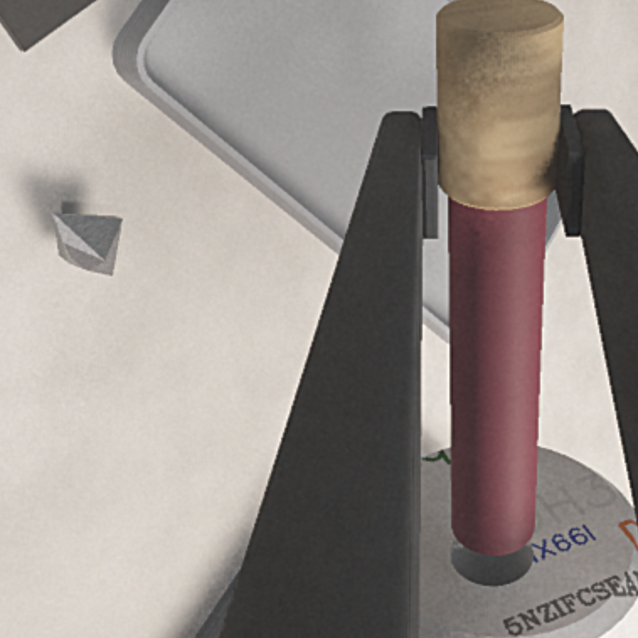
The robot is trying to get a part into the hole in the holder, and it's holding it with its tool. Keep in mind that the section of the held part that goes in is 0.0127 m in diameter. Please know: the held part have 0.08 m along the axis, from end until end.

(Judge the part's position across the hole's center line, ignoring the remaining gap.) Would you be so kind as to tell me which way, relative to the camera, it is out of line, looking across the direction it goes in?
Toward the camera

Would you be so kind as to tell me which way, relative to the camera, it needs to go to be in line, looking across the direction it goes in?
Away from the camera
